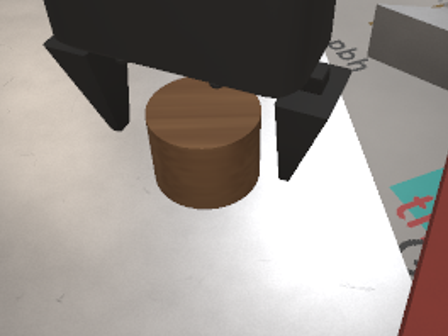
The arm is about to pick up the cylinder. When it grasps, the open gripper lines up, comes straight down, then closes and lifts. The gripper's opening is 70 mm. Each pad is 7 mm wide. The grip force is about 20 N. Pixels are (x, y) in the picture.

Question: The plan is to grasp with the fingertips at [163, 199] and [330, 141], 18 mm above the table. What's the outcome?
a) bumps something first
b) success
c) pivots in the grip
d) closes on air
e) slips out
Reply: e
